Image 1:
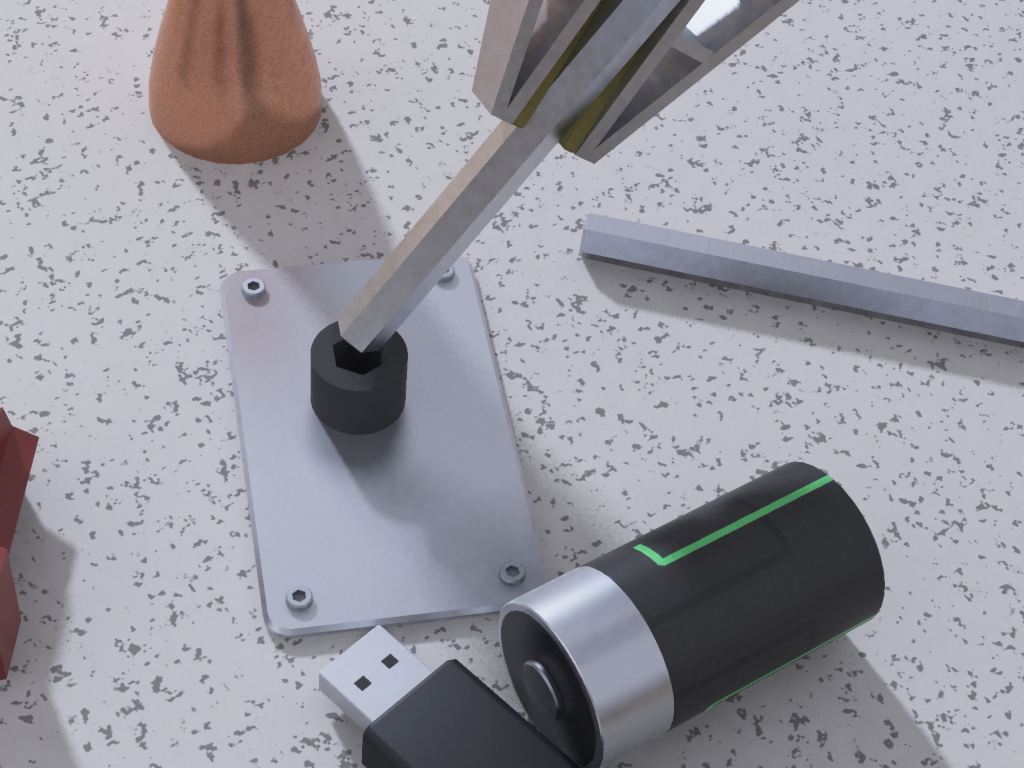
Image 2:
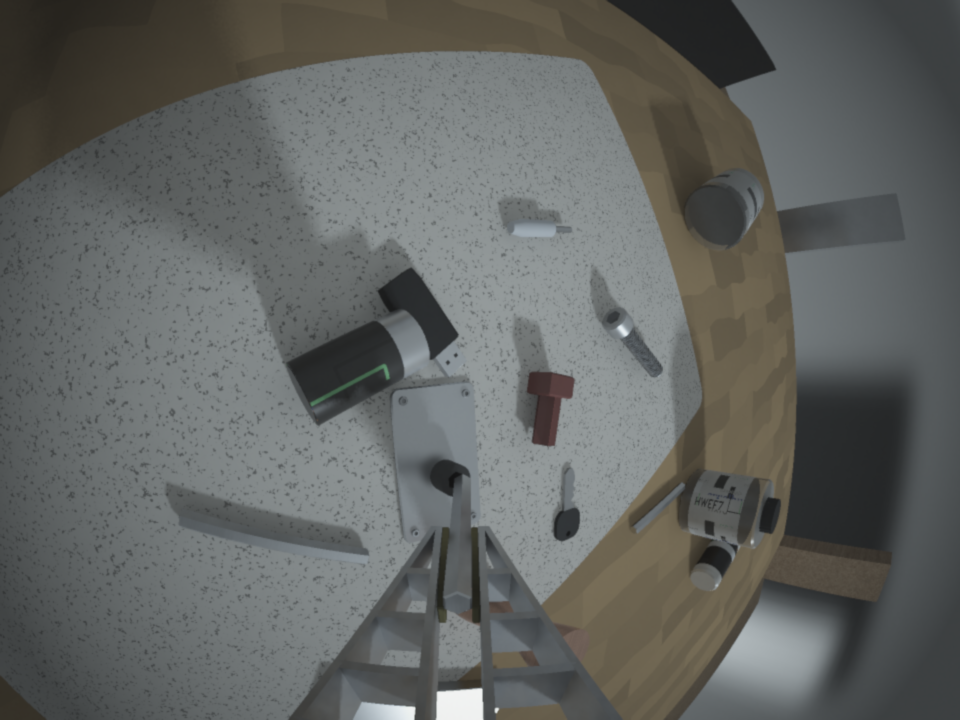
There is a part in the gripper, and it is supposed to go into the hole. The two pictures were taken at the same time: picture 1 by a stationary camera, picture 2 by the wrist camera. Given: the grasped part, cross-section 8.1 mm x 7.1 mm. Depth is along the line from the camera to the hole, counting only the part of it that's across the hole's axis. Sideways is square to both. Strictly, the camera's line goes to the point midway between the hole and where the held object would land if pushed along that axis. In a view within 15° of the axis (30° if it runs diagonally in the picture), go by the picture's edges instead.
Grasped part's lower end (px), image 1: (356, 336)
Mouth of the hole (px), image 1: (359, 353)
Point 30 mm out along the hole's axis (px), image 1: (362, 217)
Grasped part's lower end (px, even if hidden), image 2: (462, 482)
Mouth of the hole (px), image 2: (456, 480)
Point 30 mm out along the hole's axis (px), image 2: (496, 499)
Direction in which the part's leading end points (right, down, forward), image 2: [-0.02, -0.09, 1.00]
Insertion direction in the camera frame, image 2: [-0.56, 0.00, 0.83]
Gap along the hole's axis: 5 mm
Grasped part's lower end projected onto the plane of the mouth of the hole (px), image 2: (457, 479)
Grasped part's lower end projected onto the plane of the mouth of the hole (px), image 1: (355, 356)
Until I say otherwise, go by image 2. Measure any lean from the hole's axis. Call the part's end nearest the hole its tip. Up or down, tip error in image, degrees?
Up 21°
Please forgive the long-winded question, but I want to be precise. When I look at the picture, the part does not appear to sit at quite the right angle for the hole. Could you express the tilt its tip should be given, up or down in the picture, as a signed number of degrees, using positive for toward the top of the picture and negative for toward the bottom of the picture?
-21°
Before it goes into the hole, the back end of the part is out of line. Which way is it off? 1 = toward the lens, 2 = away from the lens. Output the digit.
1
